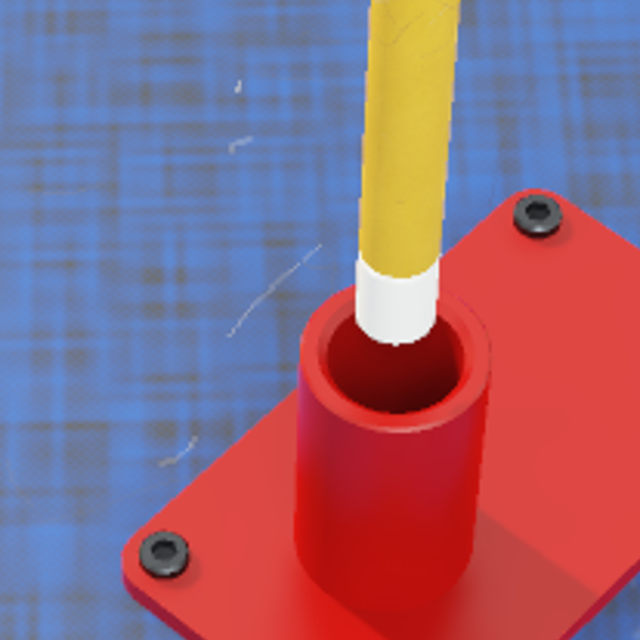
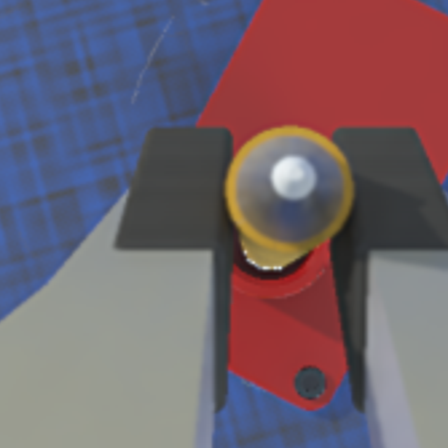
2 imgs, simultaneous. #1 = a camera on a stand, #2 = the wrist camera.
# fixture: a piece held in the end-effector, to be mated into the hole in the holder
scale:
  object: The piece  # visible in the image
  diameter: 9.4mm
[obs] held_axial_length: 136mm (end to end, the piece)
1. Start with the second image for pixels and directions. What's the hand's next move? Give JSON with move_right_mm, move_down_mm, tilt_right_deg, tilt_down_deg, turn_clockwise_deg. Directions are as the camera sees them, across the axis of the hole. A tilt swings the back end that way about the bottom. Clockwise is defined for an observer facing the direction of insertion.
{"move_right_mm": 0.1, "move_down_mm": -1.9, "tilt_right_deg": 0, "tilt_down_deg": 0, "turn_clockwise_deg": 0}
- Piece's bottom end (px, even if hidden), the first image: (395, 317)
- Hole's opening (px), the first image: (396, 352)
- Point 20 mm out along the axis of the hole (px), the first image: (402, 249)
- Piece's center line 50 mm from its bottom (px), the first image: (413, 35)
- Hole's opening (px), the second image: (269, 232)
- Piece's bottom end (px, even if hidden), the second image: (270, 241)
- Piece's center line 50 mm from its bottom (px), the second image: (275, 229)
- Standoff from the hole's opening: 9.4 mm
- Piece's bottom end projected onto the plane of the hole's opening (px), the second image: (269, 243)
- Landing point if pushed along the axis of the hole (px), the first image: (392, 364)
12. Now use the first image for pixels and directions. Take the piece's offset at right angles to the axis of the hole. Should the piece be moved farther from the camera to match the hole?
Yes
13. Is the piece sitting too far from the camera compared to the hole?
No
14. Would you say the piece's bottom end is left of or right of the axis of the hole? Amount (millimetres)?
Left, 0.4 mm
